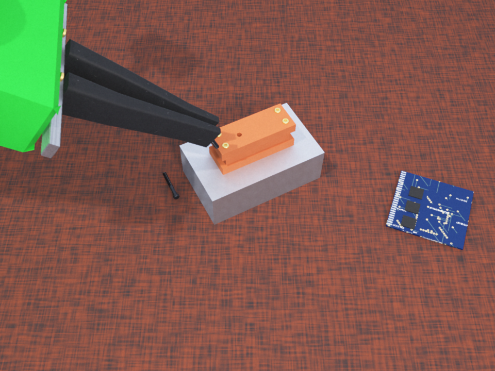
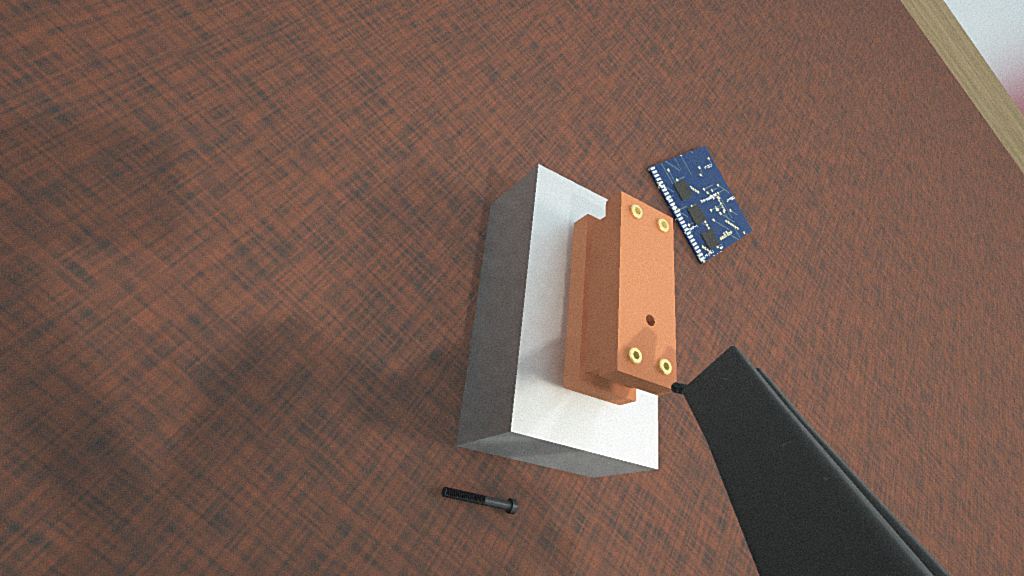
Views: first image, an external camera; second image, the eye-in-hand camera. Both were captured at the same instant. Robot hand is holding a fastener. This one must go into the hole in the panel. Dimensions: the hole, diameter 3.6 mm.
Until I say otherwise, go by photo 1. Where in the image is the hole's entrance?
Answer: [239, 134]
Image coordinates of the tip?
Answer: [217, 147]
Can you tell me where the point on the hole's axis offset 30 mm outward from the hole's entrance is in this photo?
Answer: [238, 105]
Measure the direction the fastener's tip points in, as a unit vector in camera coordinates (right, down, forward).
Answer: [0.36, 0.47, 0.81]
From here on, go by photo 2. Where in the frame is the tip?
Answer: [675, 387]
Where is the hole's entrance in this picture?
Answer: [650, 320]
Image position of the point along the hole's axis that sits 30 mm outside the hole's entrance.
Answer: [737, 285]
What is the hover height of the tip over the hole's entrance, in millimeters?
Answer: 3.8 mm
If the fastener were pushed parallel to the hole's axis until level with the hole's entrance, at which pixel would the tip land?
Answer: [664, 390]
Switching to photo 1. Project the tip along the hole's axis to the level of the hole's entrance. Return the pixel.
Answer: [217, 150]
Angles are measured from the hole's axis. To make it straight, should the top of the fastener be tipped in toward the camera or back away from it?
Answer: It should be tipped 4 degrees back away from the camera.
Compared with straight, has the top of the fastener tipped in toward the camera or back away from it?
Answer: It has tipped 4 degrees in toward the camera.
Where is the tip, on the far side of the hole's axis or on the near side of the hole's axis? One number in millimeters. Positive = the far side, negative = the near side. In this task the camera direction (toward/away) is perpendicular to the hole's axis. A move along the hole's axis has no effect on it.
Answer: -13.3
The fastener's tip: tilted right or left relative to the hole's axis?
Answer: right
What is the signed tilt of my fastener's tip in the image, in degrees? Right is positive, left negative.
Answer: 21°
